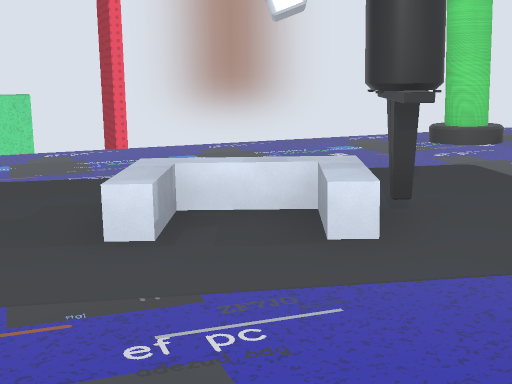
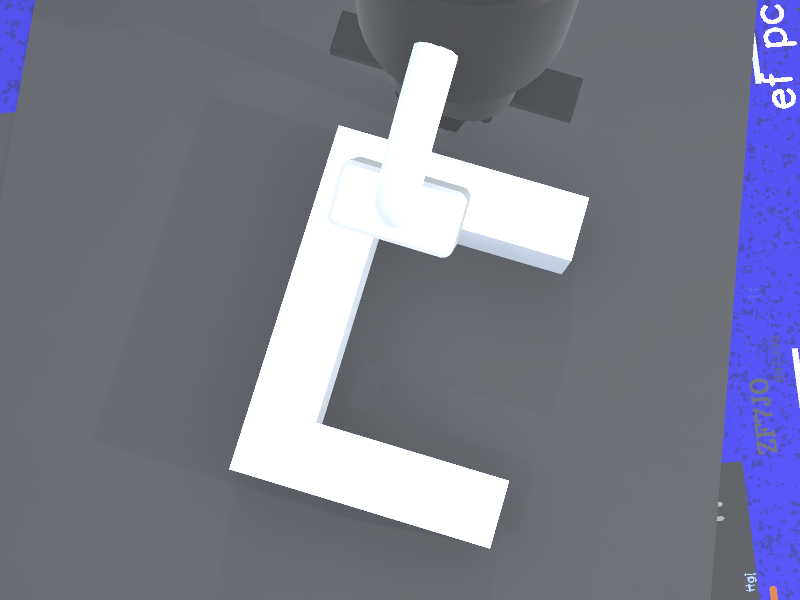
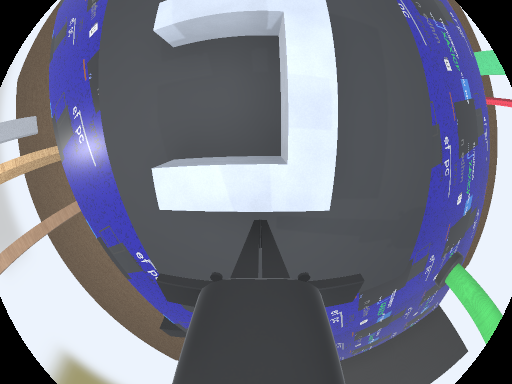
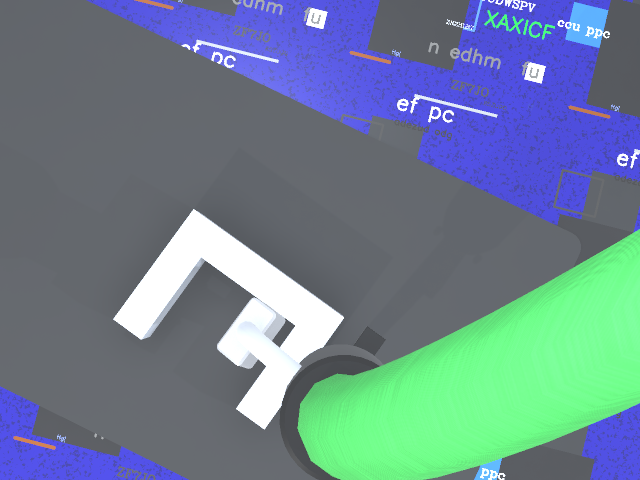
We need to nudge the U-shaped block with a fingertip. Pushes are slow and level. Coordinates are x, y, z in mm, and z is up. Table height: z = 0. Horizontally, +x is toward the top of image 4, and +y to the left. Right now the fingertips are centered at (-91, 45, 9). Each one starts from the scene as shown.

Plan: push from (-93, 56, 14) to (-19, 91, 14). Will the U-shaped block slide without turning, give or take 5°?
No.

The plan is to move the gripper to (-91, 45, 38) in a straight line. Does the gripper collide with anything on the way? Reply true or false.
false

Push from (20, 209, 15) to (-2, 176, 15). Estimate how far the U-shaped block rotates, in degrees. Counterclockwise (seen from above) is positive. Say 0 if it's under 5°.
0

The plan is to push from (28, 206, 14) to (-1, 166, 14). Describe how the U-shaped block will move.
It slides along with almost no turn.

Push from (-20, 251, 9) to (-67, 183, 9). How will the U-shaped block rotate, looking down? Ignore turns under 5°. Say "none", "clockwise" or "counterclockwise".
counterclockwise

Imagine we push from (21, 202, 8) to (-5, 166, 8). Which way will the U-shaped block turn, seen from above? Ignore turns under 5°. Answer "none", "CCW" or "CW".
none
